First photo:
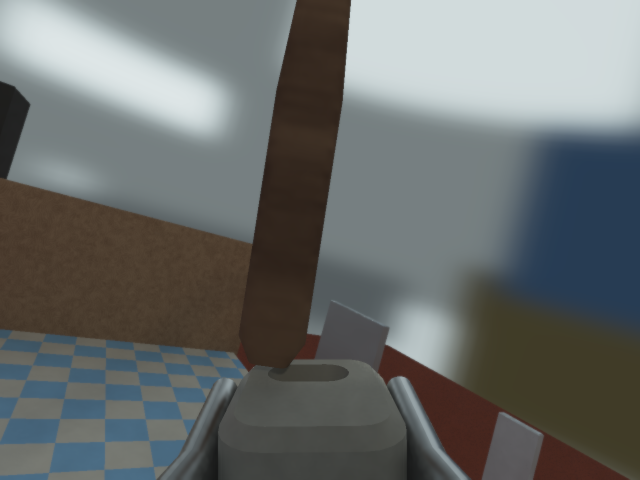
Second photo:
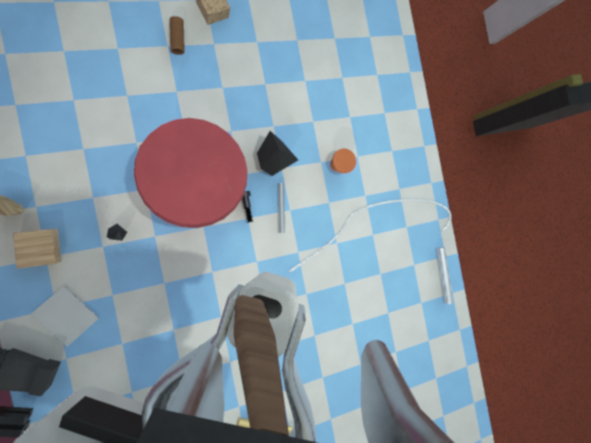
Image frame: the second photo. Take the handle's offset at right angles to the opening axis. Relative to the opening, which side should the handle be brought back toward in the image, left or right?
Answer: Right

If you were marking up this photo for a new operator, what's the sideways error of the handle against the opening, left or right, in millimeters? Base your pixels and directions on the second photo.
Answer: Left, 6.1 mm

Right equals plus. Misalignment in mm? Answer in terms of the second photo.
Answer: -6.1 mm

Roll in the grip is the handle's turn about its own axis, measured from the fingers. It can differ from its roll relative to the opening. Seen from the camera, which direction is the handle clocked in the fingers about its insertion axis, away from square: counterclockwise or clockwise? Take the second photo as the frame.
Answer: clockwise

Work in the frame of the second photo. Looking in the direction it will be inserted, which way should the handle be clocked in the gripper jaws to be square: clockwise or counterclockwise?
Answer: Counterclockwise

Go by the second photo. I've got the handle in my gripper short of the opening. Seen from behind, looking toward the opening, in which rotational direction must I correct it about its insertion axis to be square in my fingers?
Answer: Counter-clockwise

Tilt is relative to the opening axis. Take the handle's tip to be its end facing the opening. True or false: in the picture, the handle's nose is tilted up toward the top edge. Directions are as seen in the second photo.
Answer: True

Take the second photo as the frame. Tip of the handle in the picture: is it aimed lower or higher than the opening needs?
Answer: higher

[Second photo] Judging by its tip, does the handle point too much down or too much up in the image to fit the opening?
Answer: up

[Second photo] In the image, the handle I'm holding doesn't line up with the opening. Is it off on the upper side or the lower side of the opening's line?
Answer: upper

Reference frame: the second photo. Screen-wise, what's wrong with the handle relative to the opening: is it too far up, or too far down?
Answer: It's too far up on the screen.

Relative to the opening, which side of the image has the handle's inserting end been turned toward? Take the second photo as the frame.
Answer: Left

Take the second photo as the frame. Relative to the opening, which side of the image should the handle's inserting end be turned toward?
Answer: Right
